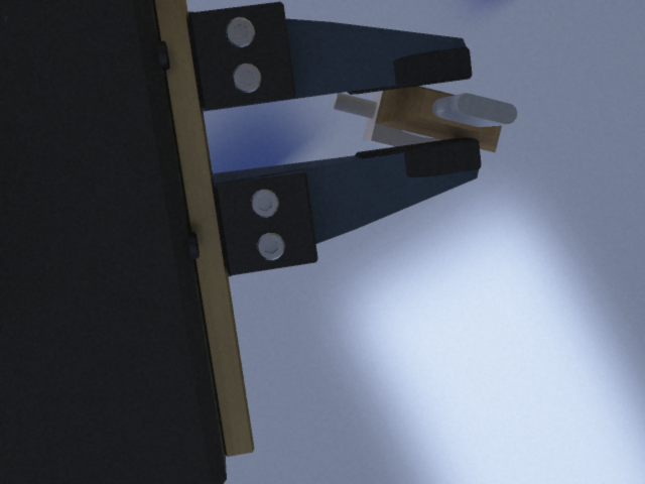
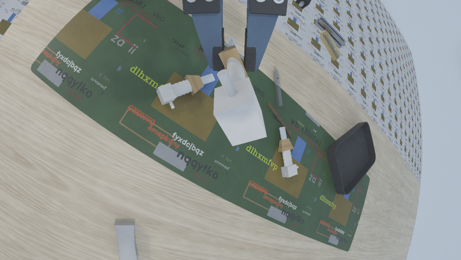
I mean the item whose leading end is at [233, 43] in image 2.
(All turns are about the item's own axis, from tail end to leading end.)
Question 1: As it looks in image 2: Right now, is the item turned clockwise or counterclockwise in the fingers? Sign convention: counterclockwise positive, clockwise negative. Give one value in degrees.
21.2

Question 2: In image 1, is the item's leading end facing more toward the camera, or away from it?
toward
